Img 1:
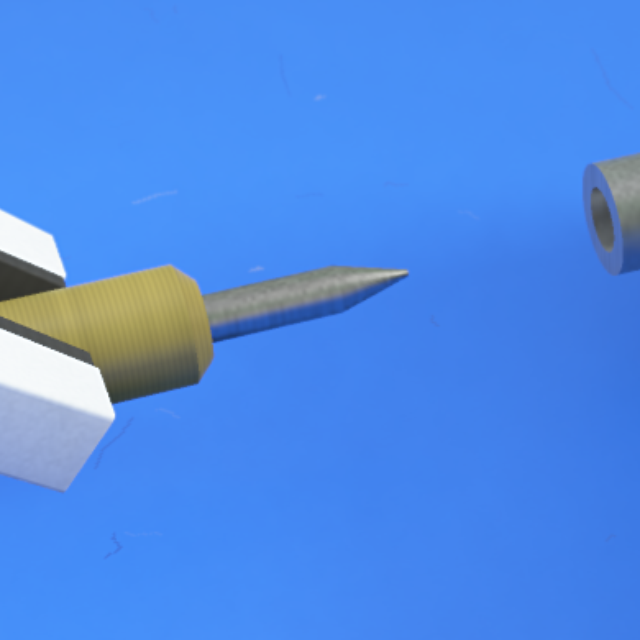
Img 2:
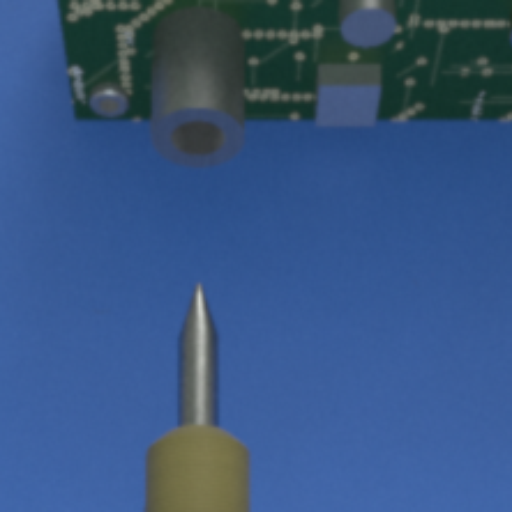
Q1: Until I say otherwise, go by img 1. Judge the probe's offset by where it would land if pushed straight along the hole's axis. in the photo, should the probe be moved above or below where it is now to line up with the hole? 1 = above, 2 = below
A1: 1
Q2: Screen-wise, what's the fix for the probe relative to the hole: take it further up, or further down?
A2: Take it further up on the screen.
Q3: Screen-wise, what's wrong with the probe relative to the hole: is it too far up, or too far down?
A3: It's too far down on the screen.
